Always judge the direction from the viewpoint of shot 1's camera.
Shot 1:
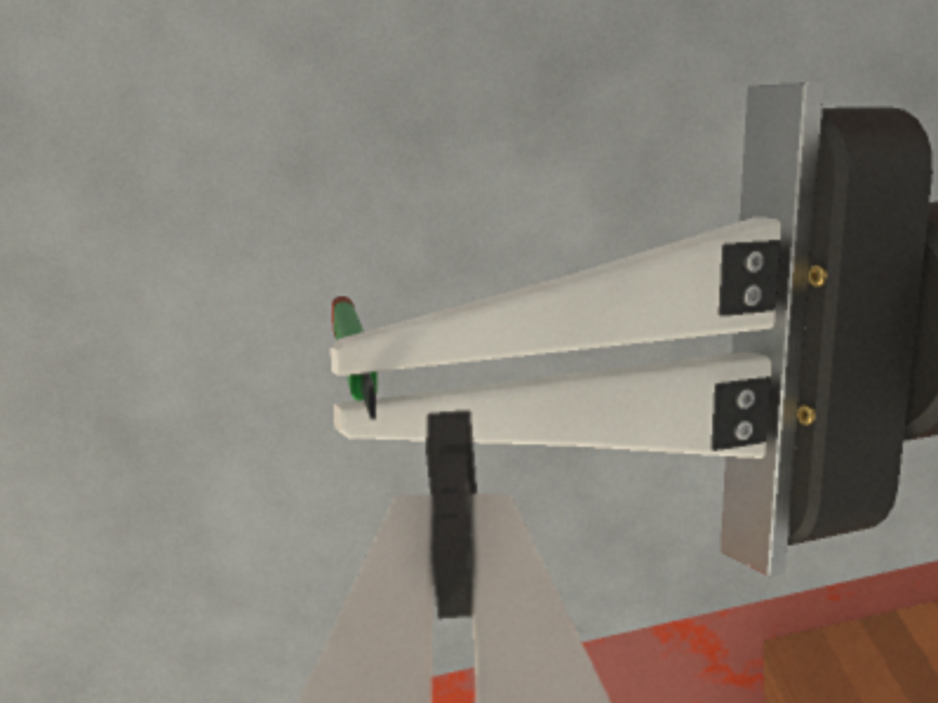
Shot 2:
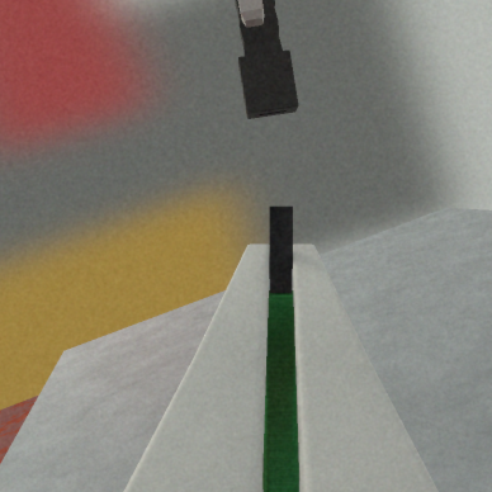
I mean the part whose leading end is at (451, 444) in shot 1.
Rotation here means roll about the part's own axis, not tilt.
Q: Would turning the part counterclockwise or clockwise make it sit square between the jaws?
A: clockwise
